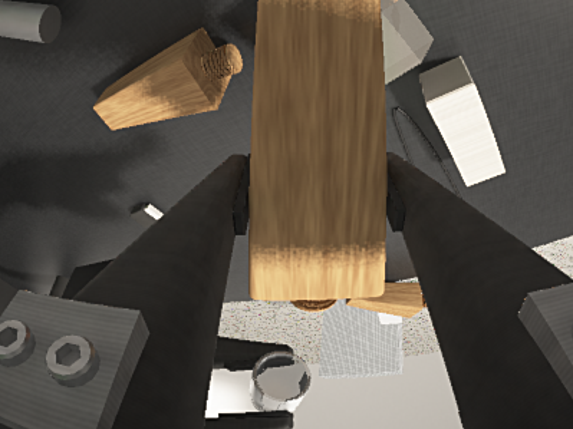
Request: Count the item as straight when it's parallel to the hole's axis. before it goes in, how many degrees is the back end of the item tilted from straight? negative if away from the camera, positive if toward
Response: -8°
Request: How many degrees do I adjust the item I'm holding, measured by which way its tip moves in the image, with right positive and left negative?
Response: -13°
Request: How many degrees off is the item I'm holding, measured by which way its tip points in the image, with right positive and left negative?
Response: 13°
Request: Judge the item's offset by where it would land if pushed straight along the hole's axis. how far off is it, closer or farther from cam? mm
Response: farther, 19 mm
